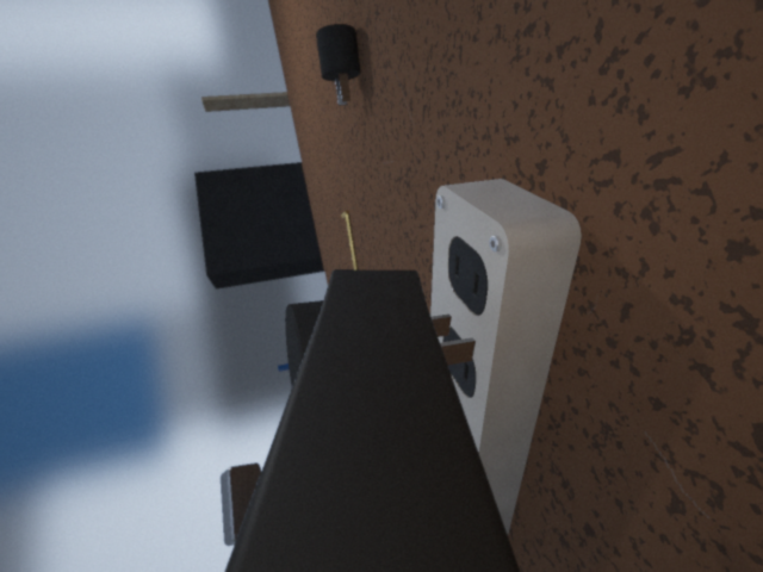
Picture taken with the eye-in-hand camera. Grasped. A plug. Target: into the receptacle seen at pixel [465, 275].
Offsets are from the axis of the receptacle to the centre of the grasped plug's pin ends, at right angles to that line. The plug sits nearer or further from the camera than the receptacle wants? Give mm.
Nearer, 12.6 mm.
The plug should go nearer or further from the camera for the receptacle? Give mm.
Further, 12.6 mm.
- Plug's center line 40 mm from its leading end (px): (316, 359)
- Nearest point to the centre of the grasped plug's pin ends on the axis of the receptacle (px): (433, 281)
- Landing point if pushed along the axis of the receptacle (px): (497, 328)
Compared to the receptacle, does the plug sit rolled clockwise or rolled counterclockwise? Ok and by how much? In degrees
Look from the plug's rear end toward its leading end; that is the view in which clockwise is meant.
Counterclockwise, 4 degrees
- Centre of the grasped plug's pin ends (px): (461, 336)
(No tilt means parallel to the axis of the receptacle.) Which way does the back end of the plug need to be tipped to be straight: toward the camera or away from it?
The back end needs to be tipped away from the camera.
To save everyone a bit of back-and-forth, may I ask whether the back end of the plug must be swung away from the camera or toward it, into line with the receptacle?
Away
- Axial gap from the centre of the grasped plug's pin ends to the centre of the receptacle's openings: 0.0110 m
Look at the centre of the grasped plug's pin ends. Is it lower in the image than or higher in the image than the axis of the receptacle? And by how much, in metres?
Lower, 0.0172 m
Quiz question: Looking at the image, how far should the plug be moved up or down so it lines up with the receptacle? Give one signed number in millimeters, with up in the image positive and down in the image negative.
+17.2 mm
